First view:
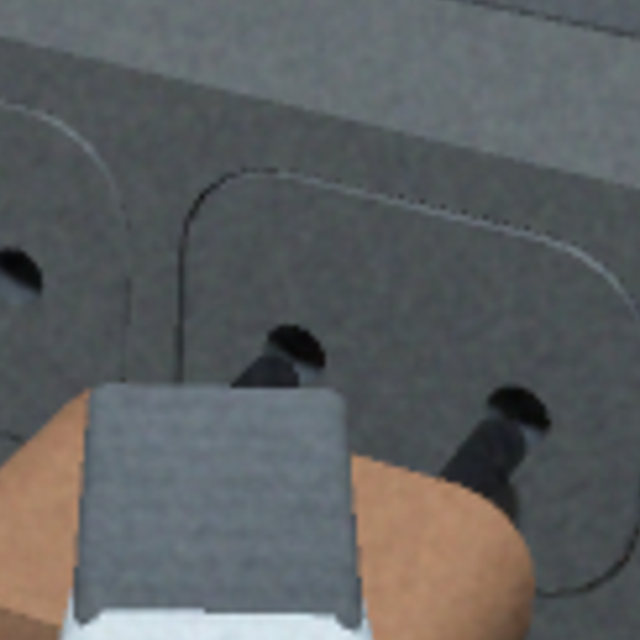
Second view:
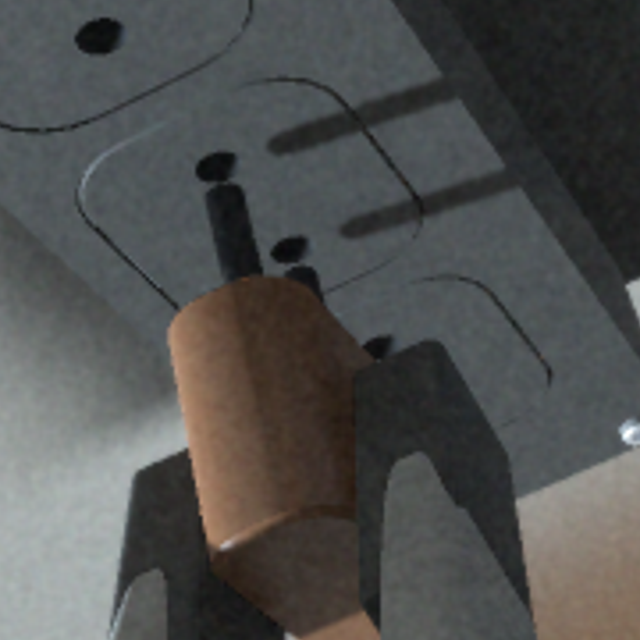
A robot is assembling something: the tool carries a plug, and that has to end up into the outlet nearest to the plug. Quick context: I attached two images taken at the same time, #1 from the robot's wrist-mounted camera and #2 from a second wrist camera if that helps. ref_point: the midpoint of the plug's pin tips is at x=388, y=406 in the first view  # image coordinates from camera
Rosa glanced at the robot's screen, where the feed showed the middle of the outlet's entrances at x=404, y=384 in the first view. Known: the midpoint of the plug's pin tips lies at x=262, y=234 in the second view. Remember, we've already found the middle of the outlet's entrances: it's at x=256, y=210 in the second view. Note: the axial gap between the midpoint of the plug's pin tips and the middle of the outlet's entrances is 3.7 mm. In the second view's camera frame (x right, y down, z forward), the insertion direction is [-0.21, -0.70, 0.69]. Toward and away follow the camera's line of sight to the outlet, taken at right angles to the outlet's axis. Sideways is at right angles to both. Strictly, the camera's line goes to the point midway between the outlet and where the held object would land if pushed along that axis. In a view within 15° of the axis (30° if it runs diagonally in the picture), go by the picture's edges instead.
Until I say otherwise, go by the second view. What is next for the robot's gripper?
It's lined up and straight, so slide it straight in.
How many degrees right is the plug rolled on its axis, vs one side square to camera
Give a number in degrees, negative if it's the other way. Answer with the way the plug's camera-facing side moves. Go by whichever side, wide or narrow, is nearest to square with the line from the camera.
-18
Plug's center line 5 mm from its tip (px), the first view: x=362, y=437
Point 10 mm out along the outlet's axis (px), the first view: x=352, y=444
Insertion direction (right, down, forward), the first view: [0.45, -0.32, 0.84]
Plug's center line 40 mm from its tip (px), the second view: x=339, y=552
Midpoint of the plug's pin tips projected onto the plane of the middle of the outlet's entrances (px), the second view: x=255, y=208
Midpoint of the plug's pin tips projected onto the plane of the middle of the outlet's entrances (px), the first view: x=407, y=385
